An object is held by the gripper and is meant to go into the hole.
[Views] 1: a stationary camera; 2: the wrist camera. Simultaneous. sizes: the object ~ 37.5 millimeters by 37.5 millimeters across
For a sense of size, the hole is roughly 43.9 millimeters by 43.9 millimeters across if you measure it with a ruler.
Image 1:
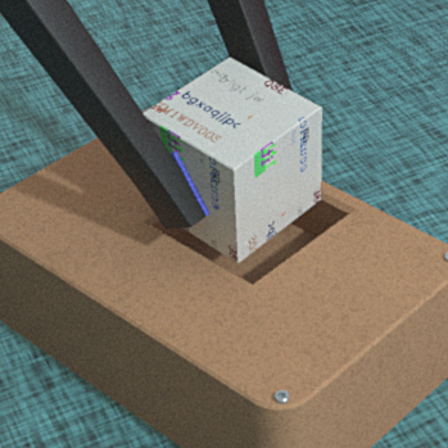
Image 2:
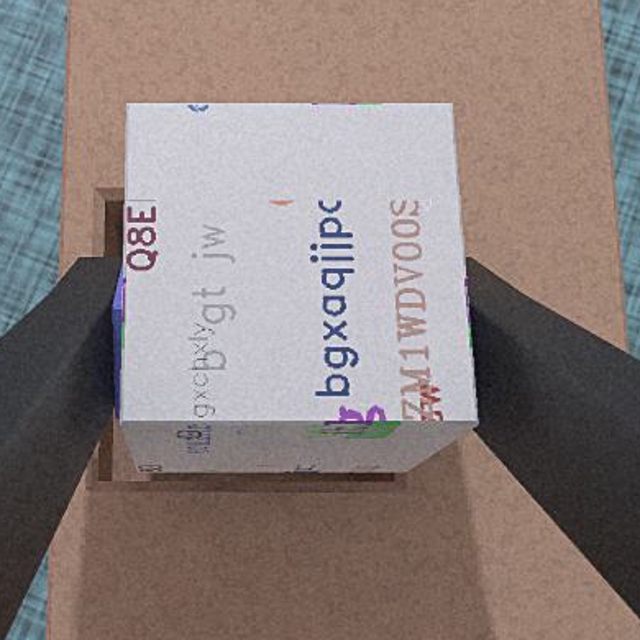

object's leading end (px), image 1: (235, 203)
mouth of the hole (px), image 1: (250, 215)
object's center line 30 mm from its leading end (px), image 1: (232, 129)
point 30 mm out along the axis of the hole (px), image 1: (244, 136)
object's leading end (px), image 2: (268, 343)
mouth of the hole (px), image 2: (244, 334)
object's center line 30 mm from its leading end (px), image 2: (288, 276)
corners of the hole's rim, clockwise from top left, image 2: (103, 197), (386, 194), (396, 481), (96, 480)
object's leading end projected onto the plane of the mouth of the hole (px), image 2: (267, 350)
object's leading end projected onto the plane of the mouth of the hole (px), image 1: (236, 217)

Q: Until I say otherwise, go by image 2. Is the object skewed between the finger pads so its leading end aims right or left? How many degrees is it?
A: 0°

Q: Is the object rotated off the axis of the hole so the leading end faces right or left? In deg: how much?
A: left, 3°

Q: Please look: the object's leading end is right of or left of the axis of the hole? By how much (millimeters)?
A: right, 3 mm

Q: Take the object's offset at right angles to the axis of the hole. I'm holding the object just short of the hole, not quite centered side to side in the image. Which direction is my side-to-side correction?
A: Leftward.

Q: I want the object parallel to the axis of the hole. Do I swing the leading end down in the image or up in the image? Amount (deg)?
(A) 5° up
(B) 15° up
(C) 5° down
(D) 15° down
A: A

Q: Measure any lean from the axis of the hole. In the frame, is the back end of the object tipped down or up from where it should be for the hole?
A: up

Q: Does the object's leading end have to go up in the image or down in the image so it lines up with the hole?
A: up

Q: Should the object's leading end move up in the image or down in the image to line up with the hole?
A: up

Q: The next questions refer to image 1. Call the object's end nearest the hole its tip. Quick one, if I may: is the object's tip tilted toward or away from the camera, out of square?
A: Away

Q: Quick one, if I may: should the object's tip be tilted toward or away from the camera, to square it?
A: Toward
